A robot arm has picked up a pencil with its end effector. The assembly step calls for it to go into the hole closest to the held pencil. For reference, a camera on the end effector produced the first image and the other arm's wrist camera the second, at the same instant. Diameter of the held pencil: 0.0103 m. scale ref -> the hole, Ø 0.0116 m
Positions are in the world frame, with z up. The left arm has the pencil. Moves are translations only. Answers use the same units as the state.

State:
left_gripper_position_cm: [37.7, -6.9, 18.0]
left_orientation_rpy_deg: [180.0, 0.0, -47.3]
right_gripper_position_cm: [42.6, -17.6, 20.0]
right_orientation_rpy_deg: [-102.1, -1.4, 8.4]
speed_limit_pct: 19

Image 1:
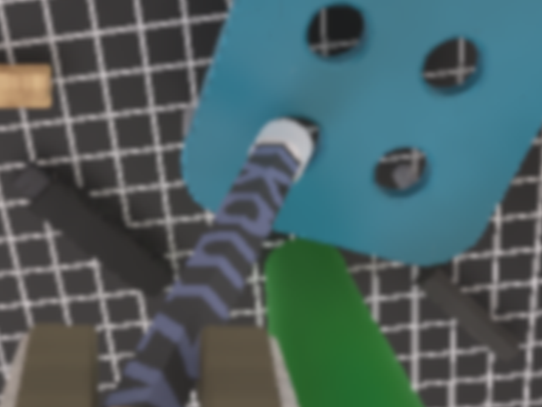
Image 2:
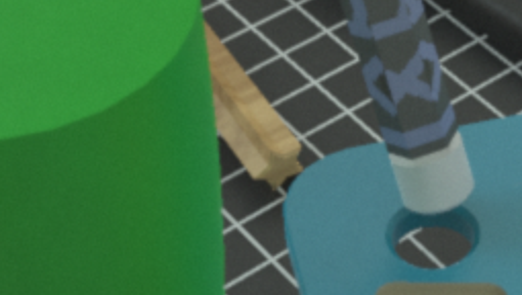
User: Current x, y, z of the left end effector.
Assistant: [37.7, -6.9, 18.0]
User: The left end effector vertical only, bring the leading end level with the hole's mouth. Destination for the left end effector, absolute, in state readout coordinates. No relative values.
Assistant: [37.7, -6.9, 17.6]
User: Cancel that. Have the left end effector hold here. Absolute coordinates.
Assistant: [37.7, -6.9, 18.0]
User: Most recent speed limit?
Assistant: 19%
